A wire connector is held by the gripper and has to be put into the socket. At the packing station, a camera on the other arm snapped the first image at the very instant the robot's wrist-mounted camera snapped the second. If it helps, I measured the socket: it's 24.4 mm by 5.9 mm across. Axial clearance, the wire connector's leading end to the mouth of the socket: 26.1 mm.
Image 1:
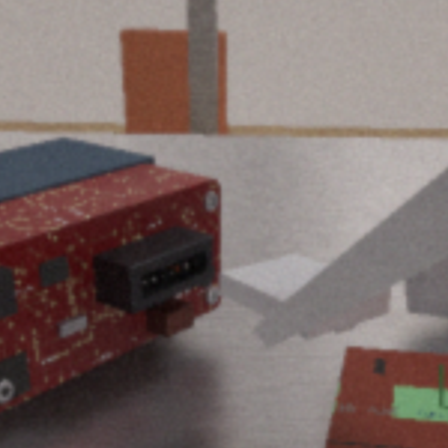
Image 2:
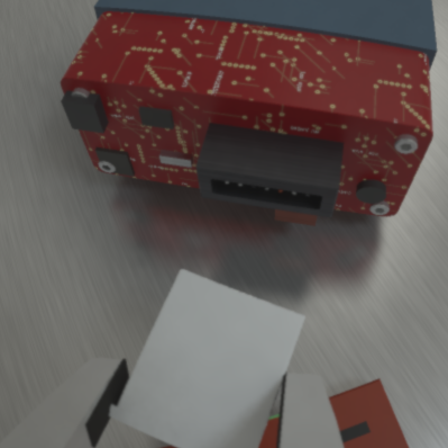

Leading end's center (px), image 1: (259, 273)
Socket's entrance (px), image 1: (175, 273)
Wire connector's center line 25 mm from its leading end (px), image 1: (336, 306)
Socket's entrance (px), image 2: (265, 194)
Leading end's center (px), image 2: (242, 296)
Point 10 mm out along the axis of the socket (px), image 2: (257, 235)
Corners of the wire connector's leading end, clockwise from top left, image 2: (180, 267), (306, 315), (302, 323), (183, 278)
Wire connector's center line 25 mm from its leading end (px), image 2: (189, 424)
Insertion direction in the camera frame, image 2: [0.12, -0.82, 0.56]
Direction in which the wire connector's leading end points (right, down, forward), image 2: [0.31, -0.78, 0.54]
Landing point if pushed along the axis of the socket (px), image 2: (265, 178)
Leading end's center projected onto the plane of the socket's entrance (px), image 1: (173, 249)
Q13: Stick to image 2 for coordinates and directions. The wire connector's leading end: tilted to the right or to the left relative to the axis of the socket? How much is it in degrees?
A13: Right, 11.2°
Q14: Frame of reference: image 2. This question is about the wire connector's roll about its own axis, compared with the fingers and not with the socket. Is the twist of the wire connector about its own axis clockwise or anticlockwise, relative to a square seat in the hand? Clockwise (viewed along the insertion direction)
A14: Clockwise
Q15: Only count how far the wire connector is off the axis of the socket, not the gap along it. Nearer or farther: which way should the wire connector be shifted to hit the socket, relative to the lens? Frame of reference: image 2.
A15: Farther
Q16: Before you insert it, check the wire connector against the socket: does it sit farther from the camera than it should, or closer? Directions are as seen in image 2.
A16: Closer
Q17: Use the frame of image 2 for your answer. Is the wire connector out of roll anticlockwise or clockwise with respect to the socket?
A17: Clockwise
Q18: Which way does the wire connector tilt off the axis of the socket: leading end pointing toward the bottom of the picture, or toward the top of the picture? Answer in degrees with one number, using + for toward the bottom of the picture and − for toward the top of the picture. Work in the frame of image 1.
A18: -5.6
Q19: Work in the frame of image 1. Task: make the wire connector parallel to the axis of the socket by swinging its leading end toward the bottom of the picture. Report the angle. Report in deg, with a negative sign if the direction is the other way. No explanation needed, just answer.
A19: +5.6
